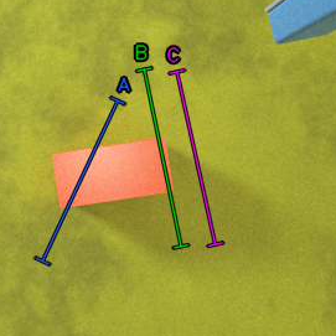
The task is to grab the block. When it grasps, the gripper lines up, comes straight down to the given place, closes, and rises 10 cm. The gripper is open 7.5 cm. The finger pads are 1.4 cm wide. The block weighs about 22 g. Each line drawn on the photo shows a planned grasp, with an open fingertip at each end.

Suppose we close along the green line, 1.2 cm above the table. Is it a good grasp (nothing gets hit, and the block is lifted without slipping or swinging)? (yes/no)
yes
